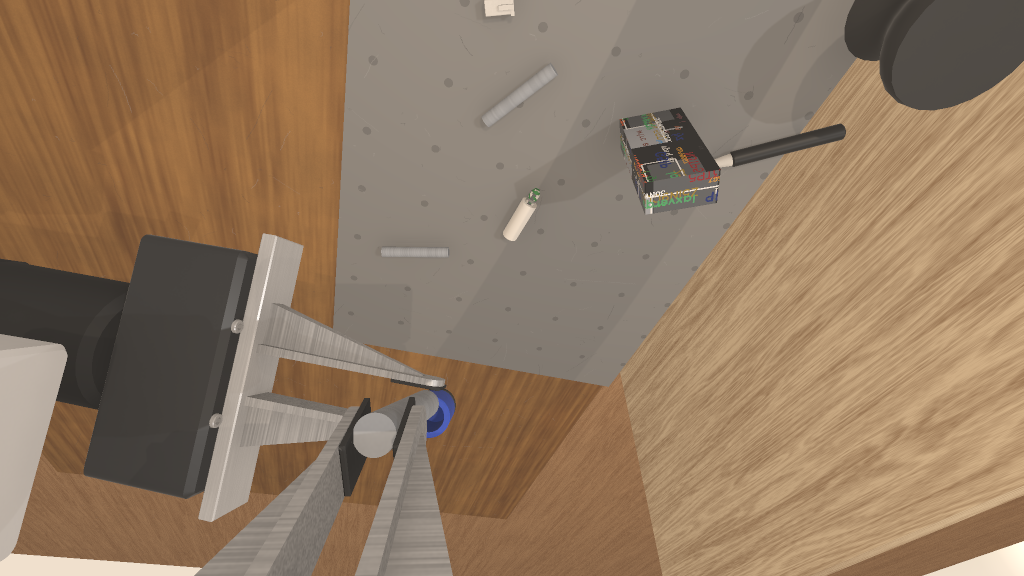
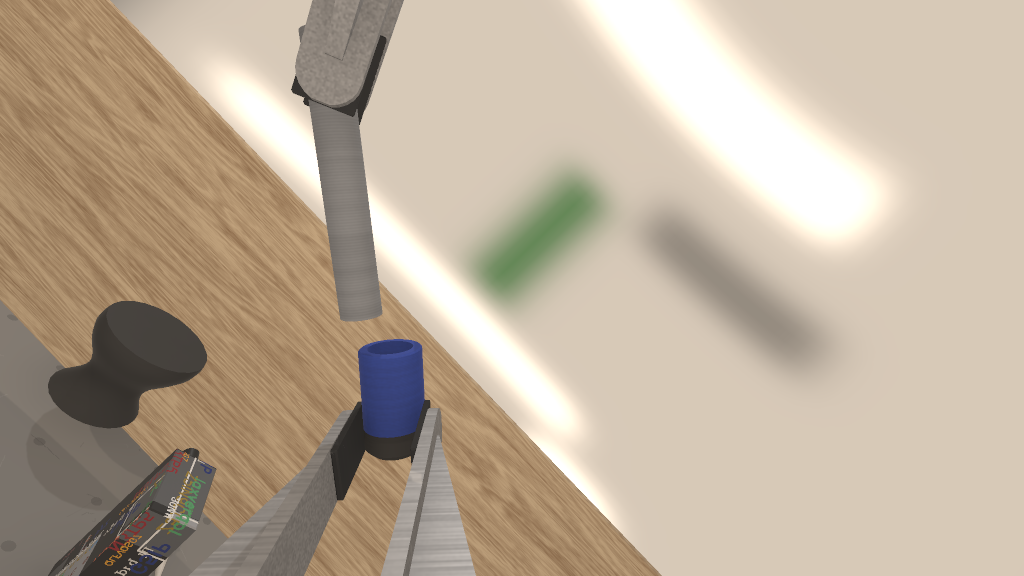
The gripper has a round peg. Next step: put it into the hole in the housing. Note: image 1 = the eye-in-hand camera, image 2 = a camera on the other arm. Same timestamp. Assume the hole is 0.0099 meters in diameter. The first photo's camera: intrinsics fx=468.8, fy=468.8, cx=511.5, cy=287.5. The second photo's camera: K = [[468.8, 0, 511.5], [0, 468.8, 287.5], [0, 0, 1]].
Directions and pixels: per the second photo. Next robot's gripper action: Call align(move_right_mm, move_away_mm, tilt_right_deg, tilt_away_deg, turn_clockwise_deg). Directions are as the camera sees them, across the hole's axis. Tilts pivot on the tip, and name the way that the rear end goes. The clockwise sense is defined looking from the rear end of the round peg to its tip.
align(5.5, -0.2, 3, 1, 0)
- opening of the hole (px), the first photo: (429, 417)
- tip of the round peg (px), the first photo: (425, 404)
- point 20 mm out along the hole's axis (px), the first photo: (419, 430)
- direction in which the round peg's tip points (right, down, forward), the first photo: [0.00, 0.13, 0.99]
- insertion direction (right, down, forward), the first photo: [-0.03, 0.08, 1.00]
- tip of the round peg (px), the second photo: (361, 315)
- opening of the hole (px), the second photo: (390, 347)
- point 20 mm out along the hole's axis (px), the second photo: (384, 257)
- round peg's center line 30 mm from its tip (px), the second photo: (342, 172)
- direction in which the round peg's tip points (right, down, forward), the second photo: [0.06, 0.98, 0.21]
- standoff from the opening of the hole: 7.6 mm
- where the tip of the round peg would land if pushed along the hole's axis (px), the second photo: (364, 349)
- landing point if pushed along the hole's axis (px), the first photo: (428, 400)
